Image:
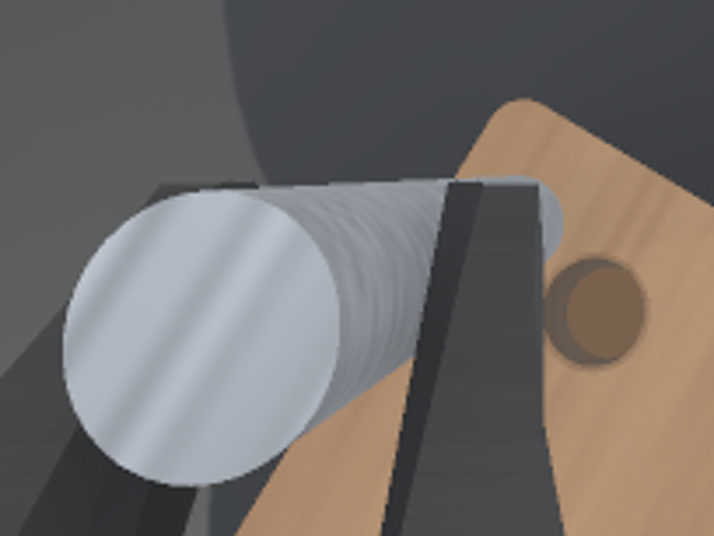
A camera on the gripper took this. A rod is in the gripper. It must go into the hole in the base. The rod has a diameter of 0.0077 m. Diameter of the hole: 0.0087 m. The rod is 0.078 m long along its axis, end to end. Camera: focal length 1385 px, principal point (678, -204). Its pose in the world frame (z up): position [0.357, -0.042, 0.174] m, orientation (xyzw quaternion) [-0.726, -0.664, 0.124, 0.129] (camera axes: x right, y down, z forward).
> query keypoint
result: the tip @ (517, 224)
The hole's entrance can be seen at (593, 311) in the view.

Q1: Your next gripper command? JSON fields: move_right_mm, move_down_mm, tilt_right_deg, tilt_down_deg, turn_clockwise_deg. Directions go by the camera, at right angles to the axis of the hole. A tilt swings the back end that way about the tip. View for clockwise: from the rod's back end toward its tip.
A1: {"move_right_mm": 6.0, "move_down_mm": 6.7, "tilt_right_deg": 0, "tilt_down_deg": -6, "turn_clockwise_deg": 0}
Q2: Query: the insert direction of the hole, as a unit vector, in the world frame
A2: [0.00, 0.00, -1.00]
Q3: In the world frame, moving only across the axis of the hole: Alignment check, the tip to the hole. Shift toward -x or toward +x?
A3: +x
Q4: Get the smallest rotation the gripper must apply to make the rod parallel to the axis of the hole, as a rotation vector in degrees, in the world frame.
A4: [0, -6, 0]
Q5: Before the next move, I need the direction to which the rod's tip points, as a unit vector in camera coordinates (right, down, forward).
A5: [0.00, 0.26, 0.97]
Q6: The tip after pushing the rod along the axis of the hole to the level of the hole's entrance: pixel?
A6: (525, 228)
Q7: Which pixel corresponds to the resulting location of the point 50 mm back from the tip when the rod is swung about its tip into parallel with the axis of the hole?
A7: (396, 160)
